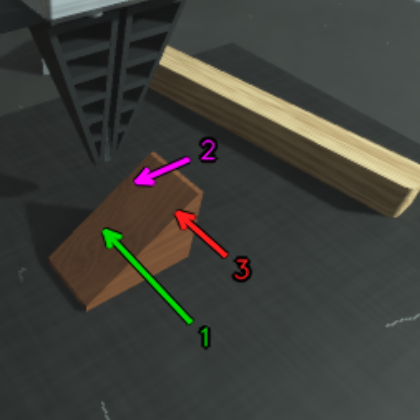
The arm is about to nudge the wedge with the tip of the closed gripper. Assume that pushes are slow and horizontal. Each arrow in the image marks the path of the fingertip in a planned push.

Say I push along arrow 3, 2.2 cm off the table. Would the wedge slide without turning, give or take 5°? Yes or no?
No
